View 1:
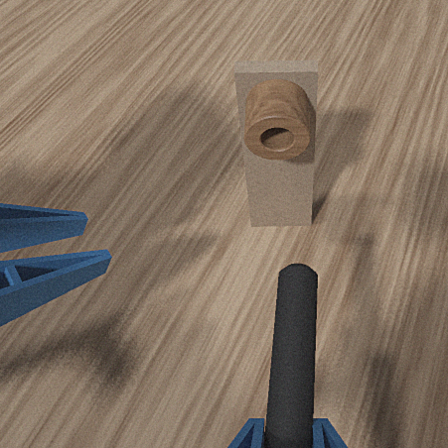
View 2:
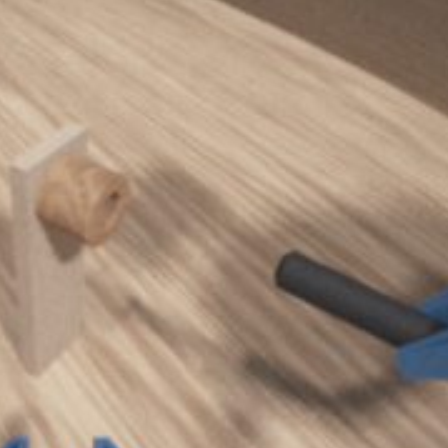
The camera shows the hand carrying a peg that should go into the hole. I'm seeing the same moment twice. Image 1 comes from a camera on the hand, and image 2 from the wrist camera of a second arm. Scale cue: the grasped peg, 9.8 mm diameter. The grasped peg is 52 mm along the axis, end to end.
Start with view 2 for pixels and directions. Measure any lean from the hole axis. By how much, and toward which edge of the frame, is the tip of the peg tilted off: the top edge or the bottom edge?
3° toward the top edge

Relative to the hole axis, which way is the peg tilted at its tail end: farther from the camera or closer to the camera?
closer

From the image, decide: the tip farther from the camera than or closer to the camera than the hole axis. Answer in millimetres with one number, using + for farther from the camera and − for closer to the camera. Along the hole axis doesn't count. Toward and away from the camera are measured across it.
+2.9

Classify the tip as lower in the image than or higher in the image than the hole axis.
higher

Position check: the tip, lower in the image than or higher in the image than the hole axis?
higher
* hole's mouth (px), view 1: [277, 139]
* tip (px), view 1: [298, 269]
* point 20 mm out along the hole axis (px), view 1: [277, 192]
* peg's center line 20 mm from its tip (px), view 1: [293, 349]
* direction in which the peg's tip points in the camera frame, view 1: [0.06, -0.75, 0.66]
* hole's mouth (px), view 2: [109, 211]
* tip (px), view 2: [279, 265]
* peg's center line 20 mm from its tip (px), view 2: [353, 302]
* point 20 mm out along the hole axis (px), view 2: [177, 242]
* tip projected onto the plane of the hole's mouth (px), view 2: [120, 197]
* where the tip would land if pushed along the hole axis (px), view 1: [294, 136]

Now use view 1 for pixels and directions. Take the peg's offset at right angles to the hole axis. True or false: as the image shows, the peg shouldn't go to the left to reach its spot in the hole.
False

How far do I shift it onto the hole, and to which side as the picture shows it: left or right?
5.2 mm to the left
